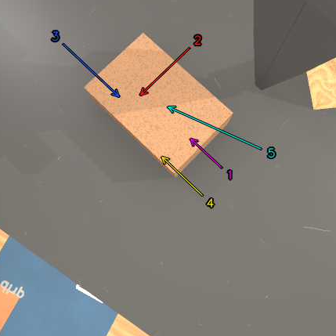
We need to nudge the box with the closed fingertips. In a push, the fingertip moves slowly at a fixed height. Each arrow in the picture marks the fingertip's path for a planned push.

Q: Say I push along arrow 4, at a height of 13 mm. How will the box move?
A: It slides, and turns clockwise by about 10° (seen from above).
